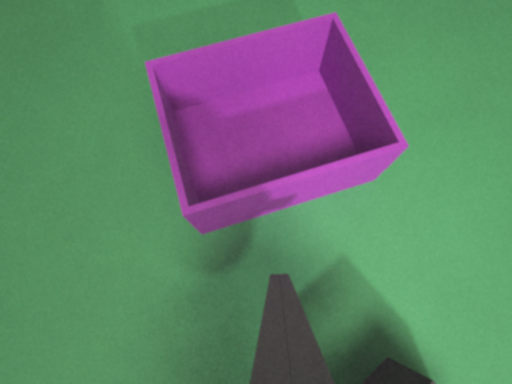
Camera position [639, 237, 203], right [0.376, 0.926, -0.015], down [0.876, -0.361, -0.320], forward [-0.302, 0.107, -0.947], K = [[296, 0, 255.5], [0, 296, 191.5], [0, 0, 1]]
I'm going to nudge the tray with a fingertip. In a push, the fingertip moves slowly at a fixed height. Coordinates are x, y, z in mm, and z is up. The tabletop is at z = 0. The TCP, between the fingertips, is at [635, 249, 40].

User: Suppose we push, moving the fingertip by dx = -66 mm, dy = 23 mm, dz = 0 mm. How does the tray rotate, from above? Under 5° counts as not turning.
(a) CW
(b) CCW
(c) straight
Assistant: c

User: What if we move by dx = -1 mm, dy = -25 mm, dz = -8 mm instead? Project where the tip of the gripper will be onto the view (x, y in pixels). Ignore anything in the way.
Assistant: [235, 294]
